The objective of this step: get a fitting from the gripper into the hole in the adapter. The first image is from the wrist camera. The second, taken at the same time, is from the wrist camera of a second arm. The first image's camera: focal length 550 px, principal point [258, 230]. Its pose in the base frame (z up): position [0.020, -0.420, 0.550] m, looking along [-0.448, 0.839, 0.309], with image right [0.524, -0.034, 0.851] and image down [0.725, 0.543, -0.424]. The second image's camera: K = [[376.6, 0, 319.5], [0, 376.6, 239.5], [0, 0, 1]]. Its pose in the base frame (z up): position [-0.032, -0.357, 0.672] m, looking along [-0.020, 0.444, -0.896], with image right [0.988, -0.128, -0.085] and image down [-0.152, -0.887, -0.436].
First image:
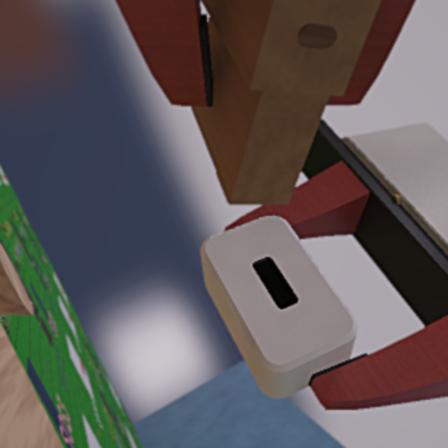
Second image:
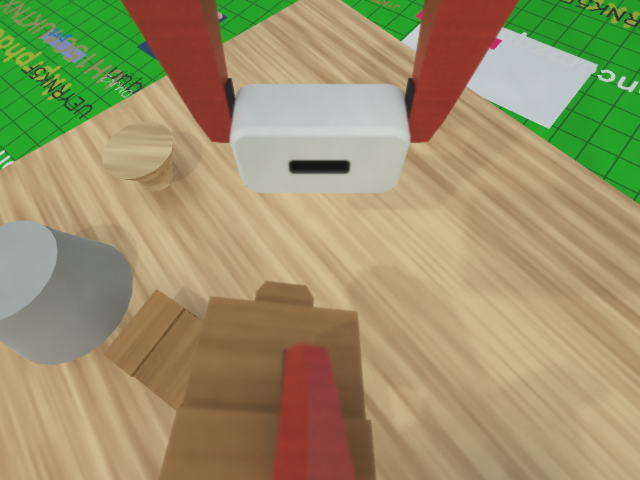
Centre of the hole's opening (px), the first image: [274, 282]
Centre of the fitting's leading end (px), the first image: [226, 188]
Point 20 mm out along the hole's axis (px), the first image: [276, 231]
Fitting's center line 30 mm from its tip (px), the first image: [261, 60]
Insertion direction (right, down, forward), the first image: [0.01, 0.64, 0.77]
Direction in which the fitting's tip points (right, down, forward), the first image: [-0.25, 0.72, 0.65]
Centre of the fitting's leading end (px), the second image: [285, 286]
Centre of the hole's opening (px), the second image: [319, 167]
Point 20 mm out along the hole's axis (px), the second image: [319, 234]
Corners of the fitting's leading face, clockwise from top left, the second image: [265, 280], [306, 285], [305, 291], [265, 286]
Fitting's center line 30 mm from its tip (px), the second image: [274, 413]
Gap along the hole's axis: 30.2 mm
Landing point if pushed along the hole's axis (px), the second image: [290, 184]
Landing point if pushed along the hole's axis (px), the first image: [232, 270]
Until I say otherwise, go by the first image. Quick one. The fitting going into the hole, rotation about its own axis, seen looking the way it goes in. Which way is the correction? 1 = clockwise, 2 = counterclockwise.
2
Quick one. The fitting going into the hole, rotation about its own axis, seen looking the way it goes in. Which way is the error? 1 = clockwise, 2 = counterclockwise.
1
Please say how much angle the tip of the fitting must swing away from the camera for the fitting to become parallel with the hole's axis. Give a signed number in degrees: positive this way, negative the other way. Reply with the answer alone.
8
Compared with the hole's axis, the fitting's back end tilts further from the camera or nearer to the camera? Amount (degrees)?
Further, 8°
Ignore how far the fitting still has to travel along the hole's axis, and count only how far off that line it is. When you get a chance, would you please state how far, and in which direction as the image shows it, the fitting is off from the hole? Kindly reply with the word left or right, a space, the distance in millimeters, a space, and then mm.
left 10.6 mm
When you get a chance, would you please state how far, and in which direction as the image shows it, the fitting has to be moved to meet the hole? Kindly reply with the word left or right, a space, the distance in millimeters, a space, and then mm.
right 10.6 mm
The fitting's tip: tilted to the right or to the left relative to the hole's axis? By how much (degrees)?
Left, 15°
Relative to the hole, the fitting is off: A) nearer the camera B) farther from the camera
B
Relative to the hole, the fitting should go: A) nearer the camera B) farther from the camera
A
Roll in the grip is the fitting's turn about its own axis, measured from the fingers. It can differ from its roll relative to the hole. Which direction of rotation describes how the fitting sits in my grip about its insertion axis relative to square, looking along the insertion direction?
Counterclockwise
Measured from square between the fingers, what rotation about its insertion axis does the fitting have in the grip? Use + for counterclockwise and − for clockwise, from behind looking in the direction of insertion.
19°
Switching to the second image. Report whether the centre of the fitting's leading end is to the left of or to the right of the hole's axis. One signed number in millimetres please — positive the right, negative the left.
-7.8
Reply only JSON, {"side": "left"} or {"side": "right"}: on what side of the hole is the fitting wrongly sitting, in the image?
{"side": "left"}
